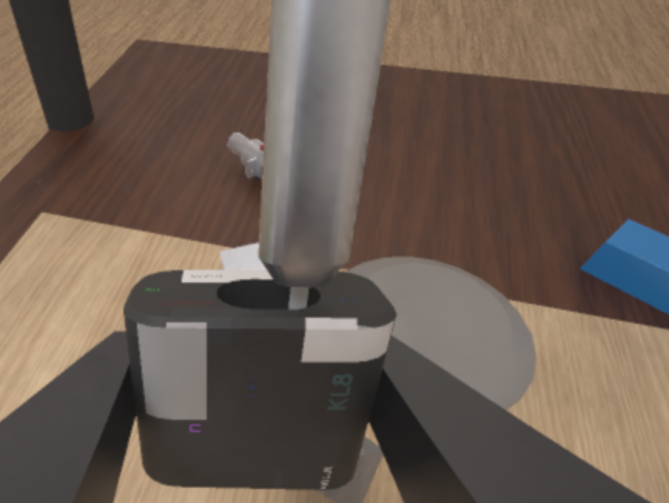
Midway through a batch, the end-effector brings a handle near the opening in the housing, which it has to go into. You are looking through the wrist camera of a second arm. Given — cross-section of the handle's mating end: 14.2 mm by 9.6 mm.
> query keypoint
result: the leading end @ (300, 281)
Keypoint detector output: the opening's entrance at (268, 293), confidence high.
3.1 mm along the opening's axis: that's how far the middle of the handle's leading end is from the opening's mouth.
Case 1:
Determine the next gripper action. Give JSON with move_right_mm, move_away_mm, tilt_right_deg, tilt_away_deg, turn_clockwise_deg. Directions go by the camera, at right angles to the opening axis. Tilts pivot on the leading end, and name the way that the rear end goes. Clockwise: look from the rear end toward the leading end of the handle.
{"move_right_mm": -5.2, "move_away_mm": 1.6, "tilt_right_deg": 1, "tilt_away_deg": -3, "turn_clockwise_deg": 0}
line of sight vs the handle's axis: 72°
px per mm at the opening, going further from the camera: 2.3
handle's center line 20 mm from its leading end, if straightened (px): (316, 144)
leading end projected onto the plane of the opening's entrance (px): (298, 298)
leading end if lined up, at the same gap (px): (269, 276)
